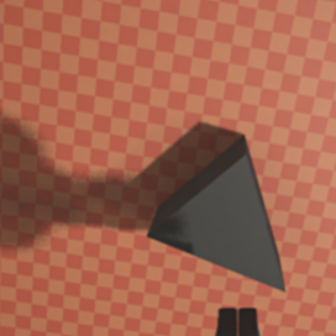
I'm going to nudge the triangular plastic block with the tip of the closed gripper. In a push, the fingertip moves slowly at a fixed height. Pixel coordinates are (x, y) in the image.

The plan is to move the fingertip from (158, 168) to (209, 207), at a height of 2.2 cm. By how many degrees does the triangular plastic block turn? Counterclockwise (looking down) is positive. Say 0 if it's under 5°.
0
